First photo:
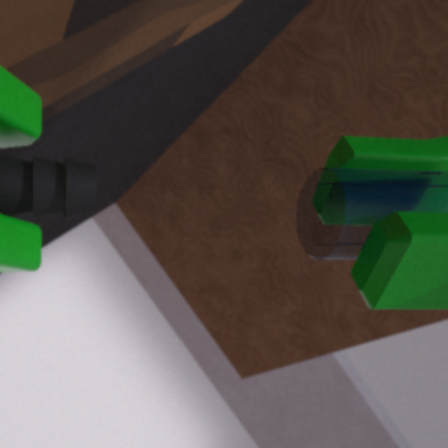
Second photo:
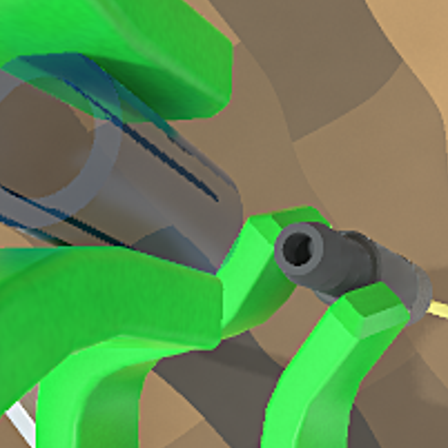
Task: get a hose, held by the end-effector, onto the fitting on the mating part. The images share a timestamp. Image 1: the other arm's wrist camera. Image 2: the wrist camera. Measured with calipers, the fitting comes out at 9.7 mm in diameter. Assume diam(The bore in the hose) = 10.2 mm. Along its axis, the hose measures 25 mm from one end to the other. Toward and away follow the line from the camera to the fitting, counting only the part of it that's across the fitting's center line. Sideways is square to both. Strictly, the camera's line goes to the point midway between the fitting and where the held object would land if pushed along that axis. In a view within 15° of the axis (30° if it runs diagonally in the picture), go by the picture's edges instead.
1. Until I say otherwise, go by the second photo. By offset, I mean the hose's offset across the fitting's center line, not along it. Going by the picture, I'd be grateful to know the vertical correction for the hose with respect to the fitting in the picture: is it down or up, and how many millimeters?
Up, 2.8 mm

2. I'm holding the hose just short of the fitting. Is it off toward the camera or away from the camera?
It's off toward the camera.

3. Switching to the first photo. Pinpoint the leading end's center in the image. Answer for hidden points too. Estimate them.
x=318, y=214

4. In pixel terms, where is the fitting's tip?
x=94, y=189

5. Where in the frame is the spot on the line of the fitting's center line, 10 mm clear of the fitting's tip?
x=156, y=191

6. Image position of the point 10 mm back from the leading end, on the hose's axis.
x=371, y=214

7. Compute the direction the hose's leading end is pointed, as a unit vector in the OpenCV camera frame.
[-0.97, 0.03, -0.24]

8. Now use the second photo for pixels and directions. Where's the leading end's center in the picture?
x=178, y=224

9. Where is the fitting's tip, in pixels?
x=298, y=248

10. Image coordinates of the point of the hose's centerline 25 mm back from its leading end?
x=38, y=137

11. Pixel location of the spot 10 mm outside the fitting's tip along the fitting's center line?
x=270, y=236

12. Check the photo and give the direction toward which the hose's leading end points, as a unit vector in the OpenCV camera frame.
[0.28, 0.12, 0.95]

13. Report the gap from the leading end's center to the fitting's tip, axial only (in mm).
37.0 mm

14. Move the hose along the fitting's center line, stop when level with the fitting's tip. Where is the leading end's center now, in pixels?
x=305, y=273

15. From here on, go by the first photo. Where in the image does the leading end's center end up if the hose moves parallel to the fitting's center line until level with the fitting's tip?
x=95, y=208

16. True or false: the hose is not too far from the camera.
True

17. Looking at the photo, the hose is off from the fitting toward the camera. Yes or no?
Yes
